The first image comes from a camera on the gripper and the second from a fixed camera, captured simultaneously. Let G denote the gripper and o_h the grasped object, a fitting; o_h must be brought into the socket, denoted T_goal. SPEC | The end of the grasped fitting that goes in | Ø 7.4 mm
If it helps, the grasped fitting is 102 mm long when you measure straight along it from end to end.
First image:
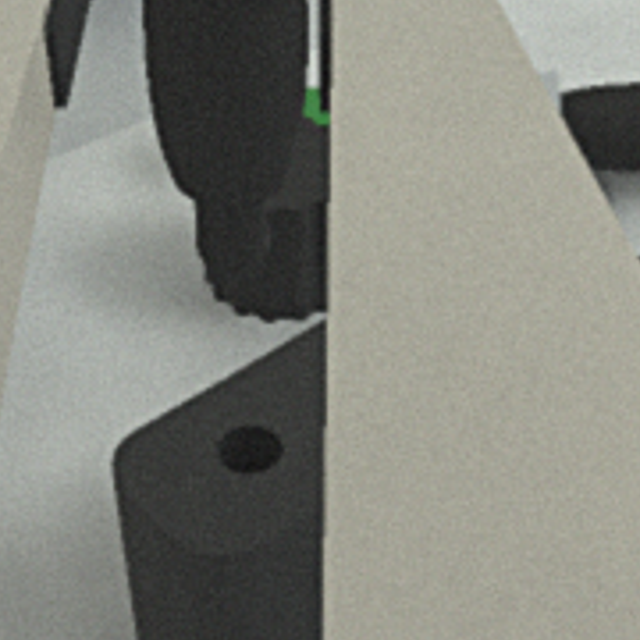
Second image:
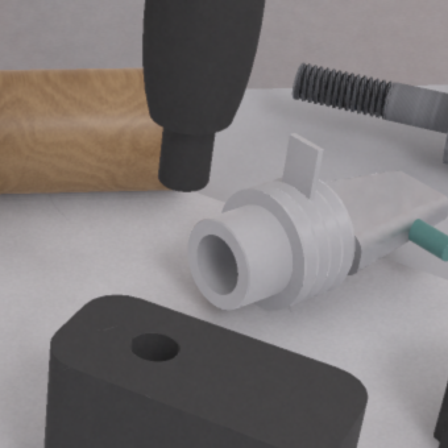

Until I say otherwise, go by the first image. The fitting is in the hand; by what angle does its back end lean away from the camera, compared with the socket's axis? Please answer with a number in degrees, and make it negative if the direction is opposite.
-1

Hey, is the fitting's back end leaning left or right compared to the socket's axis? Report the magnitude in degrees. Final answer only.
1° right

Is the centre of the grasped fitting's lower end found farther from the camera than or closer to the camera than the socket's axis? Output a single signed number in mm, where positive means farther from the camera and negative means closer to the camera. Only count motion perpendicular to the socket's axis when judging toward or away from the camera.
2

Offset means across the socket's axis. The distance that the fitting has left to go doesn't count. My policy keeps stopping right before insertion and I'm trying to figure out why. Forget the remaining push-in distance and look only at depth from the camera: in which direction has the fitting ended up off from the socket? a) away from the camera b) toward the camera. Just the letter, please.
a

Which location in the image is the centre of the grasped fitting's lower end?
[232, 249]

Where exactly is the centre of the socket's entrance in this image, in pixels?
[248, 448]

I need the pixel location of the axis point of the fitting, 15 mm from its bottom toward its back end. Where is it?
[228, 134]

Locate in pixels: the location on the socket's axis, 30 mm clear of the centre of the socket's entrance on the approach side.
[238, 251]

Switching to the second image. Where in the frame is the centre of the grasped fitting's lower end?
[183, 179]

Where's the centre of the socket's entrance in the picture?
[154, 346]

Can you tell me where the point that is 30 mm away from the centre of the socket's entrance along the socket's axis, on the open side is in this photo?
[174, 176]

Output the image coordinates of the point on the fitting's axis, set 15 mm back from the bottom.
[194, 84]

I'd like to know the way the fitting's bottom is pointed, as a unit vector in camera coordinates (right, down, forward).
[-0.02, 0.81, 0.58]

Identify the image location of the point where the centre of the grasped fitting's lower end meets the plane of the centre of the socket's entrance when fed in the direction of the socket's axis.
[164, 342]

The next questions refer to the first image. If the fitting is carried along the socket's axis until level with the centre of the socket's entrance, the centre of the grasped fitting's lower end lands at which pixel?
[242, 437]
